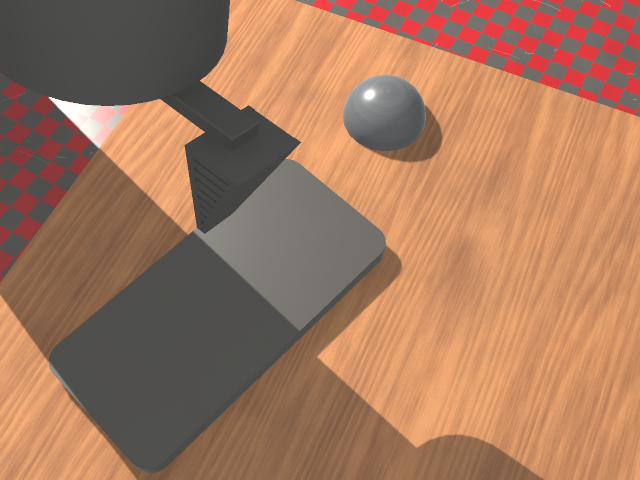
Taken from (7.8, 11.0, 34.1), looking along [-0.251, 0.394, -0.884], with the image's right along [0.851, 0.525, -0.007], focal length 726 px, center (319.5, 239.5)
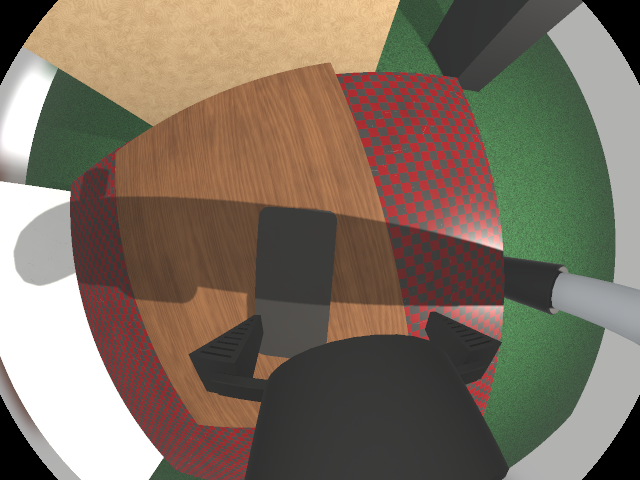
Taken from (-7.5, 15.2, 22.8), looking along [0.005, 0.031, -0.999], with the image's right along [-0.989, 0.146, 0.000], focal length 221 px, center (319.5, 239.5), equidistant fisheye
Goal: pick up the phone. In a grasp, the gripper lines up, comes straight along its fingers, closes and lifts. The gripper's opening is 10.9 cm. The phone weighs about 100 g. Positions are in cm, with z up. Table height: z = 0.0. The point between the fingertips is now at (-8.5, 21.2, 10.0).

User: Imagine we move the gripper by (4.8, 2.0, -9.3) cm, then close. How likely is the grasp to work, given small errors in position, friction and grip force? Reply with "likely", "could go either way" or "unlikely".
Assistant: likely

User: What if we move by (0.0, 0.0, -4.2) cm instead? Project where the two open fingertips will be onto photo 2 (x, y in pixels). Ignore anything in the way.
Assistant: (274, 304) and (405, 302)

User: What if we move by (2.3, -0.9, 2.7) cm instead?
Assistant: (207, 329) and (410, 334)

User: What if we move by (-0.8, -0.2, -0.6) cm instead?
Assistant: (275, 317) and (433, 313)

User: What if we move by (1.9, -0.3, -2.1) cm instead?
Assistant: (244, 311) and (392, 313)

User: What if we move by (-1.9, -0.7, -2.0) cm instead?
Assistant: (292, 302) and (436, 297)

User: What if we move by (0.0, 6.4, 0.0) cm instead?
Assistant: (282, 398) and (424, 389)

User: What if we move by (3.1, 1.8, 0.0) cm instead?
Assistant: (227, 349) and (386, 353)

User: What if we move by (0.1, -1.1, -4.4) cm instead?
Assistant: (271, 291) and (402, 290)
